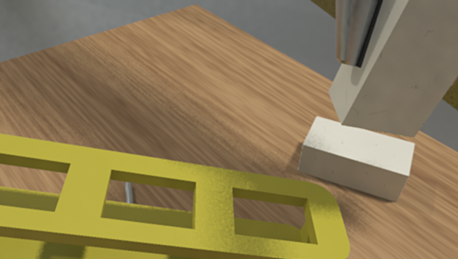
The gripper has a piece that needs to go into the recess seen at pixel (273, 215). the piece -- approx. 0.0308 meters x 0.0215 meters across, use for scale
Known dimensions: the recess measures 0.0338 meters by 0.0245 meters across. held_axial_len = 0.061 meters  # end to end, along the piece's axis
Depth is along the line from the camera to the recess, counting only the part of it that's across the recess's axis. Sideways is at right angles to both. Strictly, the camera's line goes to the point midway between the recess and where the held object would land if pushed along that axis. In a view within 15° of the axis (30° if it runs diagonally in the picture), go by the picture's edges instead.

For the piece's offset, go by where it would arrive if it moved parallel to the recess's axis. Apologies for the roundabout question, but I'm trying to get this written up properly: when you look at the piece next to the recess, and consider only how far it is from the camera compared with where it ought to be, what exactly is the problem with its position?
It's too far from the camera

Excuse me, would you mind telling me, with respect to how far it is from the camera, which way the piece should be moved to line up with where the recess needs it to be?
Nearer the camera

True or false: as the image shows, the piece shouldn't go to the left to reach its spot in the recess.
False
